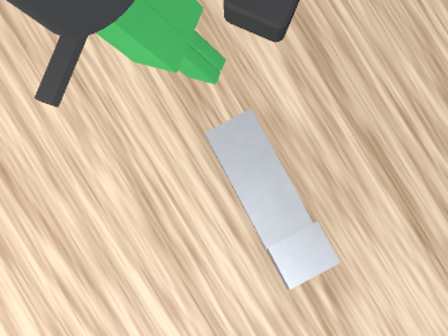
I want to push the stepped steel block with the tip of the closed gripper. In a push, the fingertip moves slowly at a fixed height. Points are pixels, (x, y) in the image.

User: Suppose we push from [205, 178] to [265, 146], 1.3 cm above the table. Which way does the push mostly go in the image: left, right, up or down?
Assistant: right

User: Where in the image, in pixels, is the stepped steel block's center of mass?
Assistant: [280, 218]

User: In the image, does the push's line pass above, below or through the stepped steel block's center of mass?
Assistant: Above it

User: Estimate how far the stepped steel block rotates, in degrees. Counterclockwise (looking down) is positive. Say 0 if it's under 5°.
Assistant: -31
